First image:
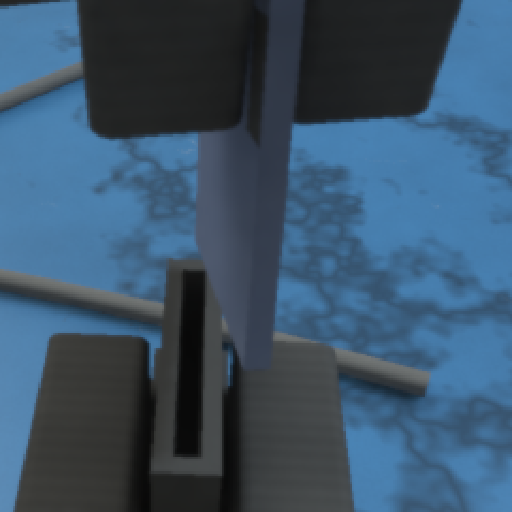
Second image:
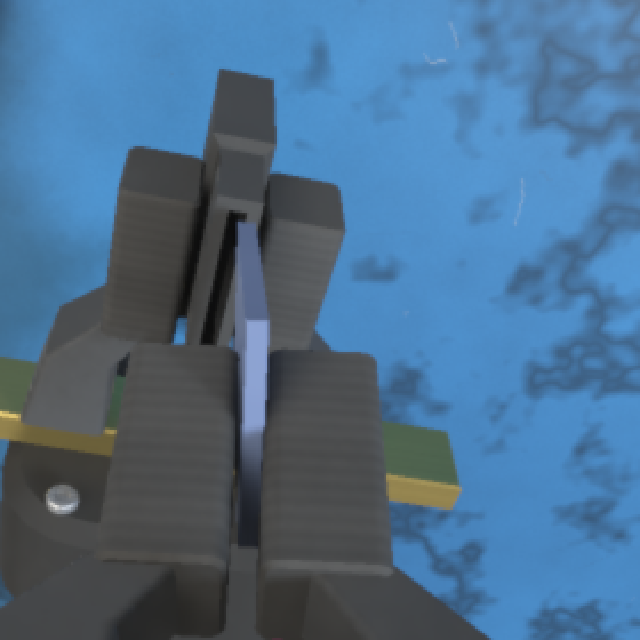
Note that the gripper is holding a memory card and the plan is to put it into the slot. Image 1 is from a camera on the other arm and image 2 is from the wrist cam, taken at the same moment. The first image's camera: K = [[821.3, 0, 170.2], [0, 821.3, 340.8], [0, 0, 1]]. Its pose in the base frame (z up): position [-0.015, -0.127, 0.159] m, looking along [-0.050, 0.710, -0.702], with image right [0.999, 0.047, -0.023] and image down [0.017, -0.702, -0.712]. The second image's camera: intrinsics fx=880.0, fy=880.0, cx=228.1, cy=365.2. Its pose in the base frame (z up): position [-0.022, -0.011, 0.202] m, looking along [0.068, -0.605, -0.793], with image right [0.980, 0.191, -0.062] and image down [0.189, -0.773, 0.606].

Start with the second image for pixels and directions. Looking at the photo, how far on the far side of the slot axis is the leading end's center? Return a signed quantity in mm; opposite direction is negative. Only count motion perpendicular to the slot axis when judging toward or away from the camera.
-1
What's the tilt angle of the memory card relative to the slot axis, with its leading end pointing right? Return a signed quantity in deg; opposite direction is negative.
-2
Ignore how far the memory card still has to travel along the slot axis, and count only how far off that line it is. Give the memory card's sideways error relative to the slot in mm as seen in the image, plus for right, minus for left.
+3 mm
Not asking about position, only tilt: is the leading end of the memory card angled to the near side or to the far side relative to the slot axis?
far side
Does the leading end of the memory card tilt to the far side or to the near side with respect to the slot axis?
far side
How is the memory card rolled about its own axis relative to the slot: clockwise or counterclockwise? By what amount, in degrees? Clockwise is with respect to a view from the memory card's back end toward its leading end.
counterclockwise, 10°
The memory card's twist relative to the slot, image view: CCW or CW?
CCW
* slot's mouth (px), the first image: [191, 352]
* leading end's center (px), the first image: [227, 297]
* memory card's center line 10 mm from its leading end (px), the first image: [233, 191]
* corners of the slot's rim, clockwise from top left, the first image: [183, 269], [206, 270], [201, 457], [172, 456]
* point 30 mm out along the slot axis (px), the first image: [204, 41]
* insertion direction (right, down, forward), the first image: [-0.01, 0.71, 0.70]
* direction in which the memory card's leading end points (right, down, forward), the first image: [-0.01, 0.85, 0.52]
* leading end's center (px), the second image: [243, 315]
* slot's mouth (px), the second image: [219, 293]
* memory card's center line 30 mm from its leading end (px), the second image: [251, 431]
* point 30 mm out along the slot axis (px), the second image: [209, 450]
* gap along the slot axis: 6 mm
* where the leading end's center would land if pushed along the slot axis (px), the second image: [244, 289]
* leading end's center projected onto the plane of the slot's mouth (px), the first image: [223, 345]
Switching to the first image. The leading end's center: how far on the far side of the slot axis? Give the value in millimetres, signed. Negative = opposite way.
1
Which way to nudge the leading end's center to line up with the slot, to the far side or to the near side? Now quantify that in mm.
near side, 1 mm
